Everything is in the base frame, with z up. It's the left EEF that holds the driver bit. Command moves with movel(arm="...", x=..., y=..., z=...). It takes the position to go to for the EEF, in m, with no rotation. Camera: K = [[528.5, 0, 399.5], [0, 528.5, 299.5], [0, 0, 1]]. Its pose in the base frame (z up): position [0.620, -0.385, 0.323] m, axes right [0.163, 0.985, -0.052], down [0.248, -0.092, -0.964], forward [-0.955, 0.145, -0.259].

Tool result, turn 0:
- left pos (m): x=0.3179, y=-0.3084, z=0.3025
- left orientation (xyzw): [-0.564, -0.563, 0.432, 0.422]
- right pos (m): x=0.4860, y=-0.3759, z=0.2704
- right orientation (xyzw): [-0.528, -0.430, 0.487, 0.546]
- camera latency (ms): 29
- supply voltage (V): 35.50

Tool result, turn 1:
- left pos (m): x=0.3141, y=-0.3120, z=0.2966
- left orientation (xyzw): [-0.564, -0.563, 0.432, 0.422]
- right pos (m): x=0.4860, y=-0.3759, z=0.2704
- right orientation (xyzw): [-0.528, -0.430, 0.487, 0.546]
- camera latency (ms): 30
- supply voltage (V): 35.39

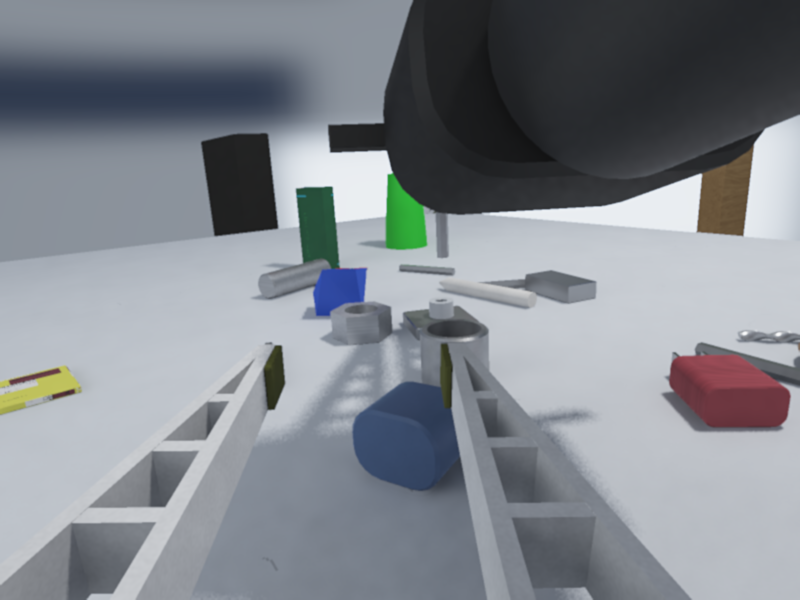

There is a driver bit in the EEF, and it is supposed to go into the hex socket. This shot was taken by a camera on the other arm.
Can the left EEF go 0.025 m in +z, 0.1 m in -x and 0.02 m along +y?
movel(arm="left", x=0.2141, y=-0.2920, z=0.3216)
